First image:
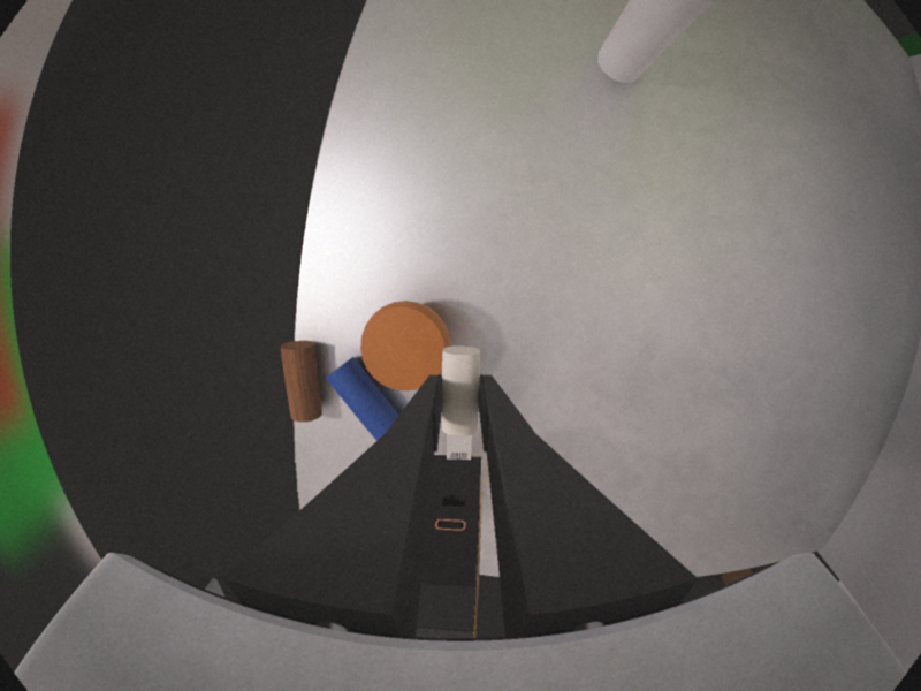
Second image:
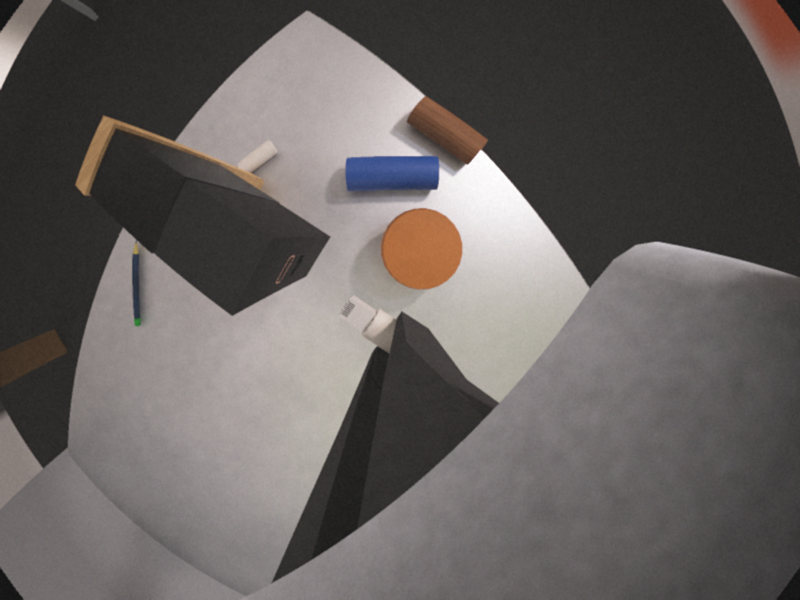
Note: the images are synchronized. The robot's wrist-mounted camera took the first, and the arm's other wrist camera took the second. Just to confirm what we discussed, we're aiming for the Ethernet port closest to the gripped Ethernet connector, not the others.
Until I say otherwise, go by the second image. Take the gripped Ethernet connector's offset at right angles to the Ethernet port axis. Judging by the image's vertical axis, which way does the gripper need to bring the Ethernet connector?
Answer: Up
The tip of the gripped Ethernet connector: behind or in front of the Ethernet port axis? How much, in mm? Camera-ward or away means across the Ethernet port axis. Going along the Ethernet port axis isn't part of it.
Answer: 0.8 mm in front
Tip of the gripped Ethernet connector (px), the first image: [458, 455]
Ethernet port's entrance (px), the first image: [453, 501]
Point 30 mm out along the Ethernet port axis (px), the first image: [453, 456]
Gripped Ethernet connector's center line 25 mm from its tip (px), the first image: [460, 410]
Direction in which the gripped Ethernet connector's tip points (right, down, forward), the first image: [-0.03, 0.96, 0.26]
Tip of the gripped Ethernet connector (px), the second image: [345, 305]
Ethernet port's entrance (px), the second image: [296, 265]
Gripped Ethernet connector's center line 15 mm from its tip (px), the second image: [370, 321]
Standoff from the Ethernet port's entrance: 31.9 mm
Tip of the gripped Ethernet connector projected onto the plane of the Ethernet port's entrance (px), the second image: [293, 270]
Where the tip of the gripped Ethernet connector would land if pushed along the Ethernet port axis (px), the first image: [458, 503]
